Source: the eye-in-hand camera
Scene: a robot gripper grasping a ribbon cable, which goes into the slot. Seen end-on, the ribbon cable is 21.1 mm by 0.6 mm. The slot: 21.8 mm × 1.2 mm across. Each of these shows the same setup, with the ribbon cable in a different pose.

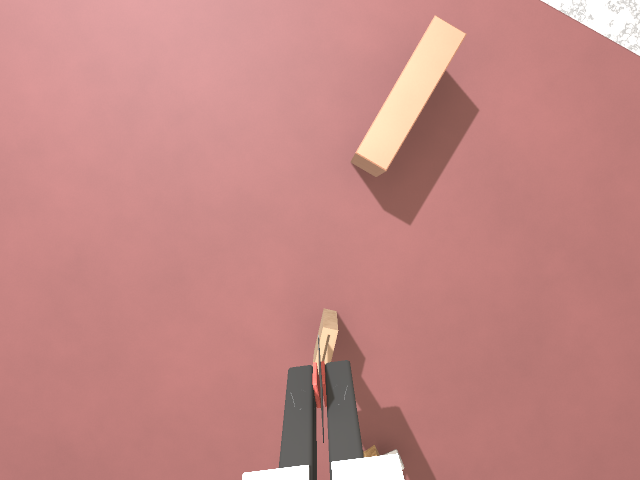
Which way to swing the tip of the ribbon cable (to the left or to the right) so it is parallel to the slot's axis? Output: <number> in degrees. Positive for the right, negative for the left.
3
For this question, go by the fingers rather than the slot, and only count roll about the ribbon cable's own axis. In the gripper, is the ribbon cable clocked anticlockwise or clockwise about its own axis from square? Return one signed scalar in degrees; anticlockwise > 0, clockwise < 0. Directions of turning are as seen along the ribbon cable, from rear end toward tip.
-7
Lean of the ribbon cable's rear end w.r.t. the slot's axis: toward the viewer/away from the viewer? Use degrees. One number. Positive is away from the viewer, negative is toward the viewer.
2
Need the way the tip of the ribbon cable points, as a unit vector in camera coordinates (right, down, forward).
[-0.03, -0.12, 0.99]
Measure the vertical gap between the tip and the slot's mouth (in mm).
11 mm

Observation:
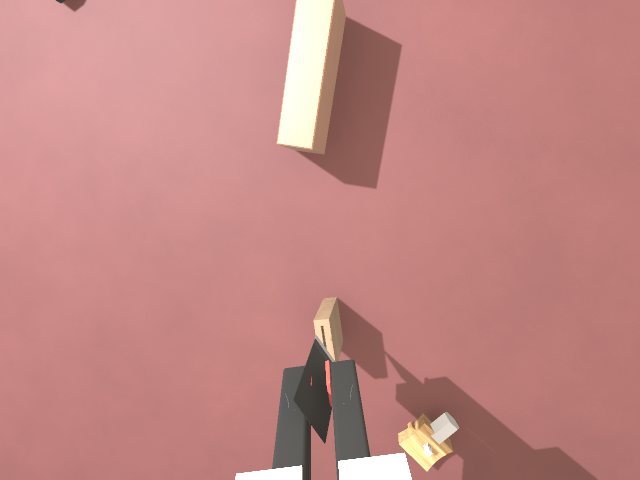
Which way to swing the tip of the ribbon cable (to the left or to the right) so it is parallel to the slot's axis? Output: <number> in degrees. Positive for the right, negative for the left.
1
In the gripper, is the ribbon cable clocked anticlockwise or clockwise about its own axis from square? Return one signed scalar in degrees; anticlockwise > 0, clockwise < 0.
27
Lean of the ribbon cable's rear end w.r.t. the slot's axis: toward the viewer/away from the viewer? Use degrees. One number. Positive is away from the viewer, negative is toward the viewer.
2
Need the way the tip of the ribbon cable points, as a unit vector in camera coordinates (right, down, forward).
[0.14, -0.18, 0.97]
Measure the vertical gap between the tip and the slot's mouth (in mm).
9 mm

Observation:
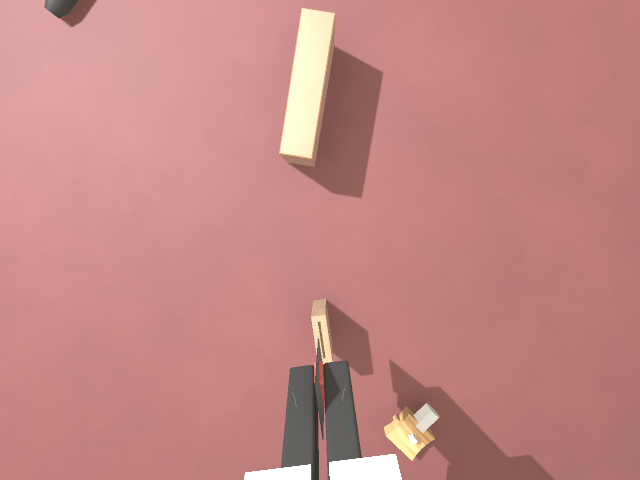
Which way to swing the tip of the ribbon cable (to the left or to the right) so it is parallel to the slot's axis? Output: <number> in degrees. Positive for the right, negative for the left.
0
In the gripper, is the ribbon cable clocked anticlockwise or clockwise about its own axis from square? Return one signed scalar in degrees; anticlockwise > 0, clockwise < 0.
0
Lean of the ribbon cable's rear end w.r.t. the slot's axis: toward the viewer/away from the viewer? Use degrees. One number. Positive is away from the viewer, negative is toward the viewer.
0
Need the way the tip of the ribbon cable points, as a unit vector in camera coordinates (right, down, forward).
[0.02, -0.08, 1.00]
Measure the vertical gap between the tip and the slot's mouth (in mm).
25 mm
